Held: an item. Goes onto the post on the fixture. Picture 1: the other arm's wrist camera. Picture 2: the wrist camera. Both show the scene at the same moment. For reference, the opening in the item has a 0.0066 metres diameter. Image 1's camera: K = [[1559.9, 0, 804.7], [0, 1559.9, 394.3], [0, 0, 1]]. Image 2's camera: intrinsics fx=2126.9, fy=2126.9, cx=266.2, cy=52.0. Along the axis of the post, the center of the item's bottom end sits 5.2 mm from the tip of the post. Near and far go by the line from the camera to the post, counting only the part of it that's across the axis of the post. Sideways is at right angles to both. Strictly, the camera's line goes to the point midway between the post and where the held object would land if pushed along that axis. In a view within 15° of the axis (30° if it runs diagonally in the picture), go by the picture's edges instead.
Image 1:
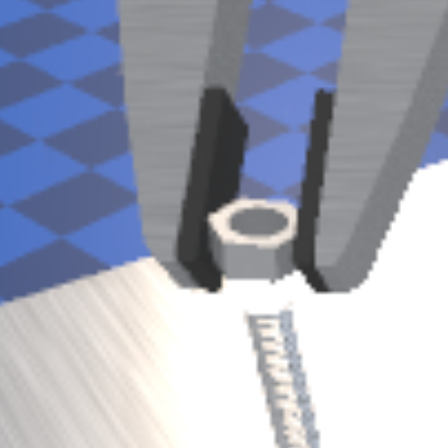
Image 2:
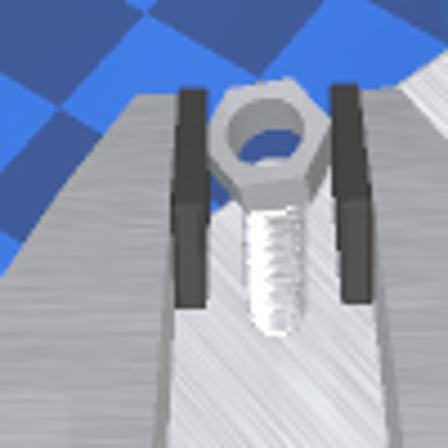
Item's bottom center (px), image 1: [260, 260]
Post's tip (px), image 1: [267, 301]
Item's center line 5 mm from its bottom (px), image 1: [258, 222]
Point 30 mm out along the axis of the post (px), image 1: [212, 67]
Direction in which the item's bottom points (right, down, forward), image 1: [-0.16, 0.79, 0.59]
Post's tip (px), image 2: [274, 185]
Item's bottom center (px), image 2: [274, 162]
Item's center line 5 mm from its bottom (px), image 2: [265, 132]
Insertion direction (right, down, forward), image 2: [0.02, 0.58, 0.82]
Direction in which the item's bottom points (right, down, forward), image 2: [0.15, 0.54, 0.83]
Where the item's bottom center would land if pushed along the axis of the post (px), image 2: [275, 194]
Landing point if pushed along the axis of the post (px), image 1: [268, 297]
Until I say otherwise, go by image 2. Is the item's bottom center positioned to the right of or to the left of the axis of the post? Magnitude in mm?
0 mm
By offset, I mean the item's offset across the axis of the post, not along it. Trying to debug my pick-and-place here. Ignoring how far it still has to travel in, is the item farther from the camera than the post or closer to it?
Closer
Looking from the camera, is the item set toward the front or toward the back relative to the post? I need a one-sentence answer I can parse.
It is set toward the front.
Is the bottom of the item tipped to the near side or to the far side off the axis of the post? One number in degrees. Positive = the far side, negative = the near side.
2
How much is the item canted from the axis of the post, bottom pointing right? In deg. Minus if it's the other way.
8
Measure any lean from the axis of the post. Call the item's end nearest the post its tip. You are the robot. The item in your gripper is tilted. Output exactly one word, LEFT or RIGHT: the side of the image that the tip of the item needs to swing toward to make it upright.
LEFT
